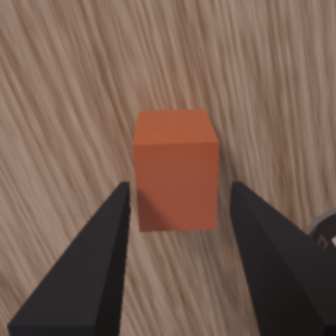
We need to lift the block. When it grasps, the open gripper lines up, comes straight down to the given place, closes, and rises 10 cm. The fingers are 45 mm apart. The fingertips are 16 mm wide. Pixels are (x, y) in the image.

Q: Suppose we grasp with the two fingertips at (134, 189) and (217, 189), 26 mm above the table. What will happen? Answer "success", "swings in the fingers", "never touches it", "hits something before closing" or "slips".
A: success
